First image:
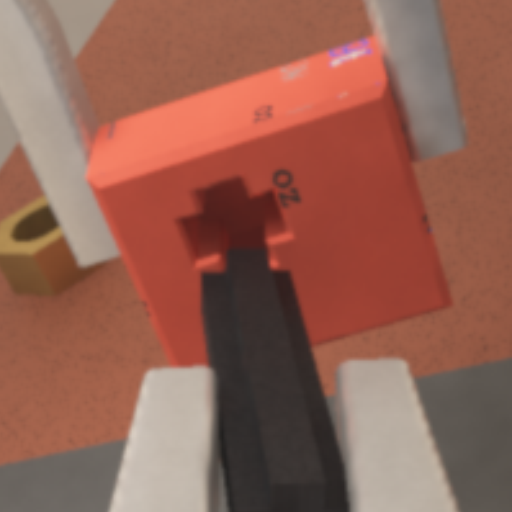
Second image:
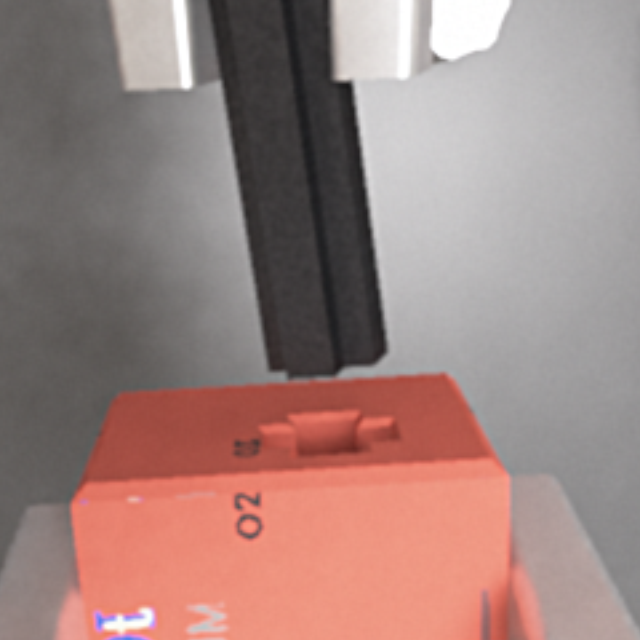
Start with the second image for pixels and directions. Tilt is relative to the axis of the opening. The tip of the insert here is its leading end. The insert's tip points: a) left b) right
b

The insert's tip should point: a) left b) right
a

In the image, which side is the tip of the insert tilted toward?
Right

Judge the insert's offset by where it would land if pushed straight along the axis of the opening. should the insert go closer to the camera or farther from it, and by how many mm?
closer to the camera, 5 mm
